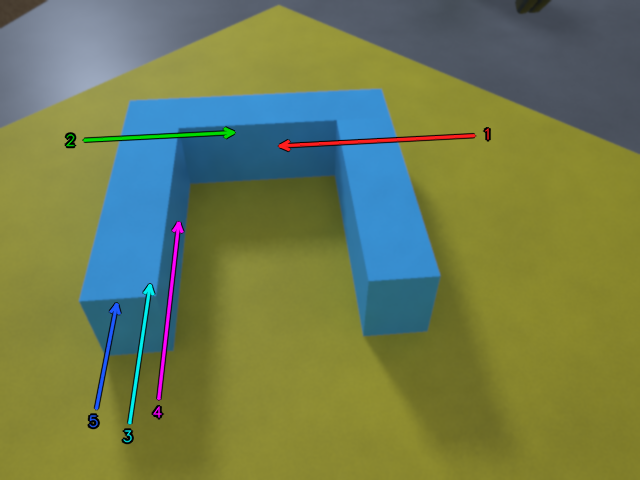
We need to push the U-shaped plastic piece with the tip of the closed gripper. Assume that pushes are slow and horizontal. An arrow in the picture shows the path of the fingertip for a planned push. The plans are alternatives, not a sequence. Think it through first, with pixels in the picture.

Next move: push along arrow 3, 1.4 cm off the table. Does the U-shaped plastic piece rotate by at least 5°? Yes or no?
Center of mass: [262, 187]
Path: [129, 422] to [150, 285]
Looking along the push, its line passes 3.4 cm left of the center of mass.
Pushing on the left turns it clockwise.
Answer: Yes

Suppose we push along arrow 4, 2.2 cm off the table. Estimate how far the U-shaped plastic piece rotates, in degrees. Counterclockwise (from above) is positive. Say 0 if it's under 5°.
Center of mass: [262, 187]
Path: [158, 398] to [178, 223]
Looking along the push, its line passes 2.6 cm left of the center of mass.
The fingertip meets that side 39° from head-on, so it slides along it, and the force ends up near the center of mass.
Answer: 0
